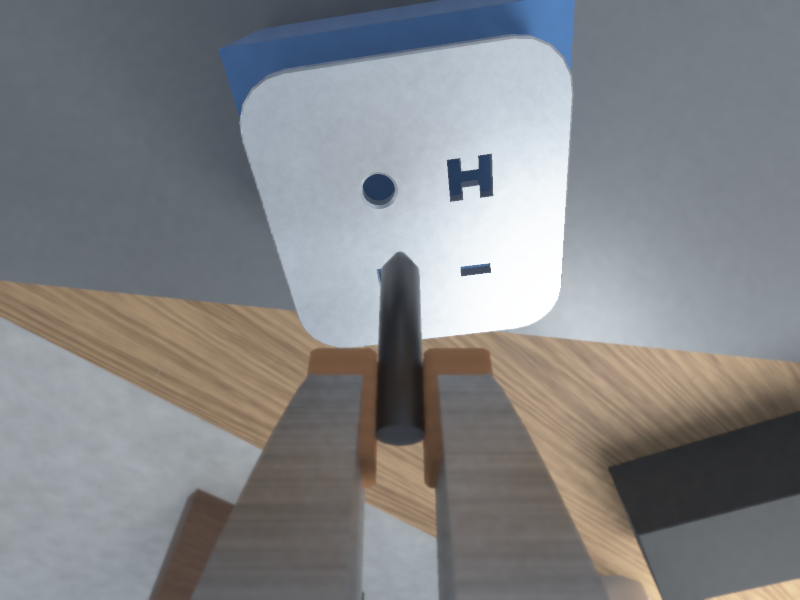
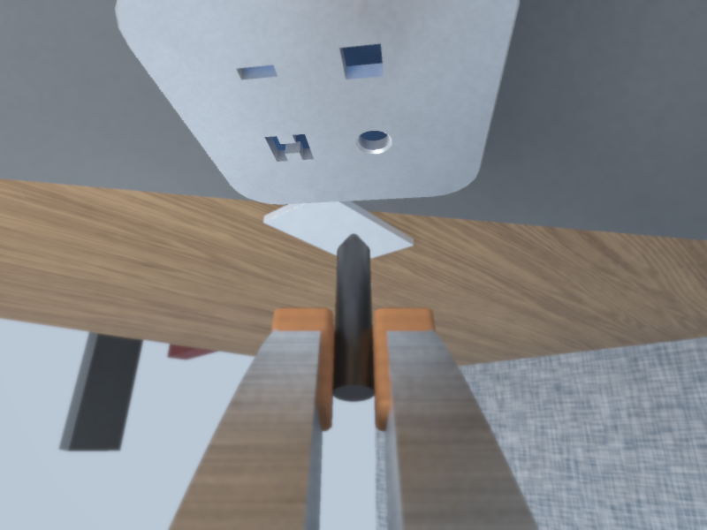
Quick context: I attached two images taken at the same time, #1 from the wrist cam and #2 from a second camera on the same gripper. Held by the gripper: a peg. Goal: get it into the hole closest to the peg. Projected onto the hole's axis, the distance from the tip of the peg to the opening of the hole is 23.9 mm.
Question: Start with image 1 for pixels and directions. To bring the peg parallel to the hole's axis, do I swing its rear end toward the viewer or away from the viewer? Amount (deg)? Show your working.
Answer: Tip at [400, 255]
30 mm back along its center line: [400, 426]
If it were straight, that would be at [405, 383]
The difference has a component of 50.7 px away from the viewer
At about 5.82 px/mm, that's 50.7 / 5.82 = 8.7 mm
Its rear end leans asin(8.7 / 30) = 17° that way, so its tip points toward the viewer
Answer: toward, 17°
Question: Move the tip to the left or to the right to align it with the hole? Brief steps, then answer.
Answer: Tip at [400, 255], hole at [378, 191]
Gap along the axis ≈ 23.9 mm
Pushed straight in, it lands at [397, 199]
Its miss has a component of 19.4 px to the right
Scale that way ≈ 4.84 px/mm
Offset = 19.4 / 4.84 = 4.0 mm
Answer: left
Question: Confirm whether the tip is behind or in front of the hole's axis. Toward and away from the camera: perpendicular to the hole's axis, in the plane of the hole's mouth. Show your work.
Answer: Image 1: tip at [400, 255], hole at [378, 191]
Image 2: tip at [353, 237], hole at [373, 142]
Let g be the gap along the axis, d the offset away from image 1's camera, and s the offset to the right in image 1
s ≈ 4.0 mm
In image 1 it looks 10.3 mm out along the axis: 0.37 g + 0.93 d - 0.05 s = 10.3
In image 2 it looks 17.6 mm out along the axis: 0.79 g - 0.61 d - 0.04 s = 17.6
Solving: g = 23.9 mm, d = 1.8 mm
Answer: behind
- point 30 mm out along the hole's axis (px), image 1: [374, 264]
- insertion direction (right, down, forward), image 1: [-0.02, -0.56, 0.83]
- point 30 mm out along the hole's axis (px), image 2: [373, 270]
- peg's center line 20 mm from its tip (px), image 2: [353, 327]
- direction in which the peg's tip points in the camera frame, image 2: [0.00, -0.77, 0.63]
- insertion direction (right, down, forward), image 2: [0.02, -0.92, 0.38]
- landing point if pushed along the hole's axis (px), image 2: [355, 136]
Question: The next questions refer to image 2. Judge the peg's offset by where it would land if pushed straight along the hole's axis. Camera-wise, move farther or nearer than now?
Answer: Farther
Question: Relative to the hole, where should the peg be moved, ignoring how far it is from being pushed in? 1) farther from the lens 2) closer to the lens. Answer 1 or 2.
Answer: 1
